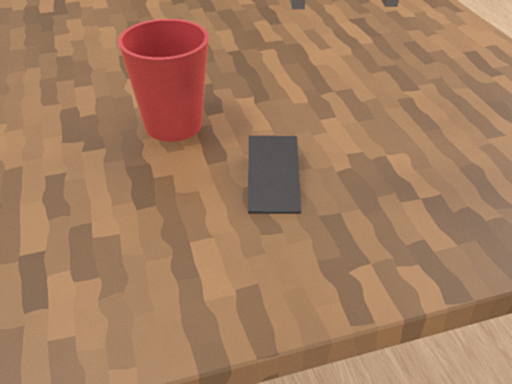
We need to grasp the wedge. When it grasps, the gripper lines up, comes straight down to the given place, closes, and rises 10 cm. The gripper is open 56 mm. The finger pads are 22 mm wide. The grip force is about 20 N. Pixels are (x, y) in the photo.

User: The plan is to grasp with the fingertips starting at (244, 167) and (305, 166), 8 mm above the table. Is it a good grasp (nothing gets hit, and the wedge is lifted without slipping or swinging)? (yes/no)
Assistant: yes
